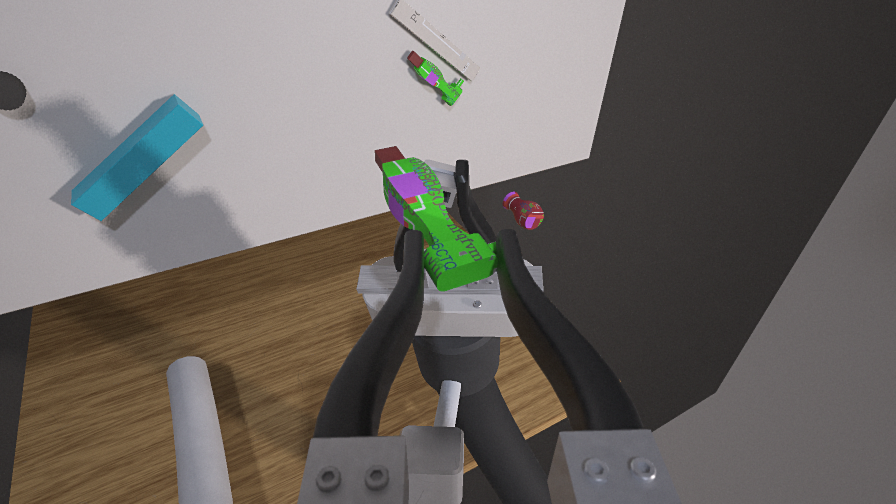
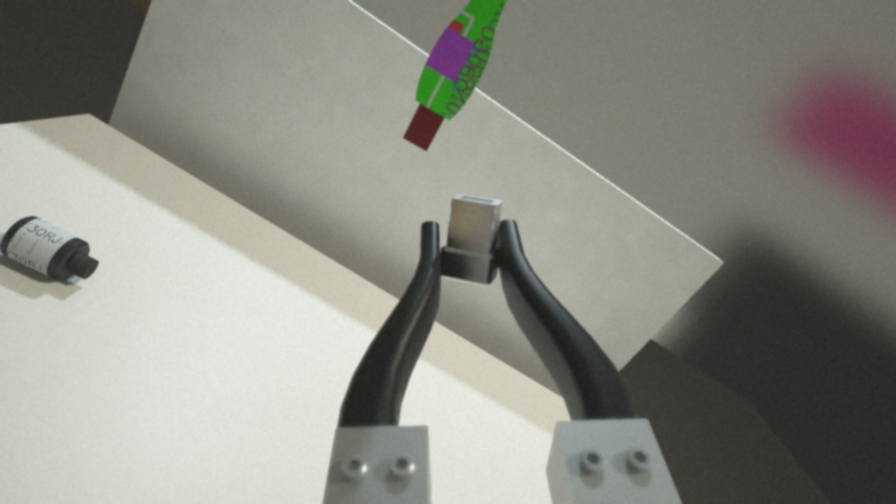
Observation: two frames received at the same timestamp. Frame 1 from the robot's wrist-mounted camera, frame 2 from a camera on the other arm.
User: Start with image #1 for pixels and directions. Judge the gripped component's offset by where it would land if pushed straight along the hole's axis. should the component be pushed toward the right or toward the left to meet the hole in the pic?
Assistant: toward the right
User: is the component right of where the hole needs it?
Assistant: no
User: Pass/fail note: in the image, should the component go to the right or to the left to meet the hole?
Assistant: To the right
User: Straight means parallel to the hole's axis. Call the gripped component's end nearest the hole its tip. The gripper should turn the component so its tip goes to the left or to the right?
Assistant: So the tip goes to the right.
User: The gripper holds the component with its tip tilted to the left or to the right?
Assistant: The tip is tilted to the left.
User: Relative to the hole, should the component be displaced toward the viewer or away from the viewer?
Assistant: Away from the viewer
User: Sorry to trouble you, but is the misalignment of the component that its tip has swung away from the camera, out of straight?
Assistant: No
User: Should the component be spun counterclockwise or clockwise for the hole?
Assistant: Clockwise
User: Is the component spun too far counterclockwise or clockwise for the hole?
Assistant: Counterclockwise
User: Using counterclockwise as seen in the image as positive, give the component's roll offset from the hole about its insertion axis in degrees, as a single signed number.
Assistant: 15
